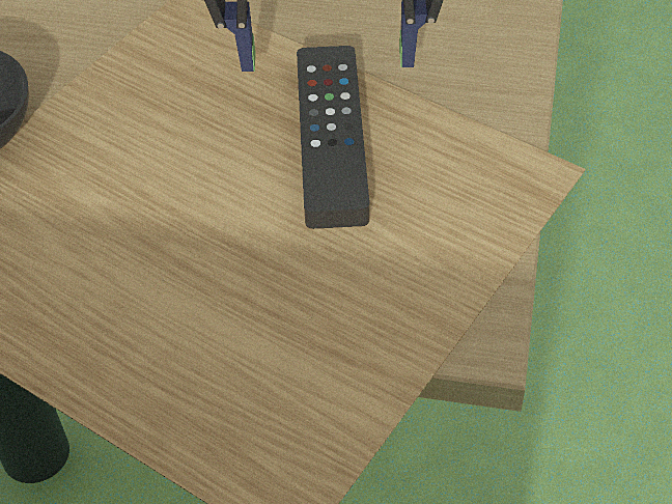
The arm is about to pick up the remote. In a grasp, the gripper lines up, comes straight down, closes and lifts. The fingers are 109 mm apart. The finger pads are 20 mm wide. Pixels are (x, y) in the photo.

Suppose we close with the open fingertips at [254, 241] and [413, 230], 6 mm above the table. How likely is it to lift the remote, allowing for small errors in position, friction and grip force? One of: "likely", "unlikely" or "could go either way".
unlikely
